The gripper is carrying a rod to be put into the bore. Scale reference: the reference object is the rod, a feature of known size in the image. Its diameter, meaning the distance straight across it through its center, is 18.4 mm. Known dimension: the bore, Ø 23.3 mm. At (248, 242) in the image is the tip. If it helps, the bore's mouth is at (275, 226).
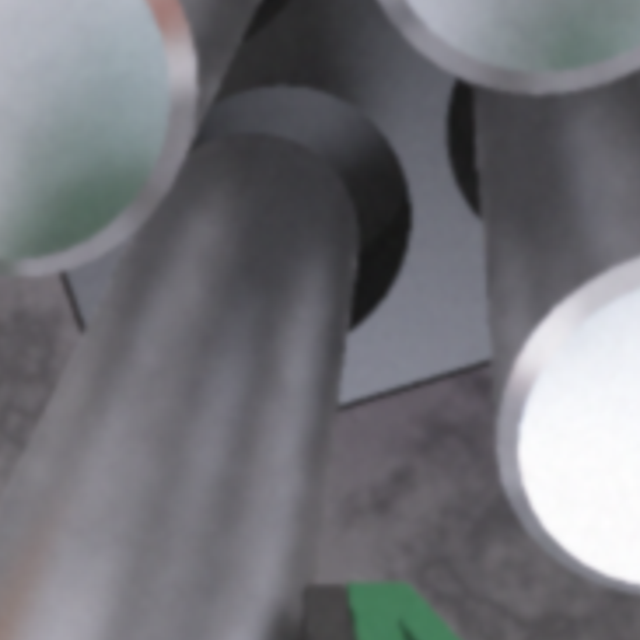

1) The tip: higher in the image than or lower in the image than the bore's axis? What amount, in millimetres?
0.0 mm

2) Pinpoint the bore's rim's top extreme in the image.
(288, 86)

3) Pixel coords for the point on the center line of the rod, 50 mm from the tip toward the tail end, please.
(188, 441)

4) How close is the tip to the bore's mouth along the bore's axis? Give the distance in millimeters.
Can't tell exactly when looking along the axis: roughly 0 to 14 mm. A side view would settle it.

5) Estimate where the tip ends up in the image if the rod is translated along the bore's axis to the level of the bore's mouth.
(253, 225)

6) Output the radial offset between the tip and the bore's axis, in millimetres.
1.8 mm
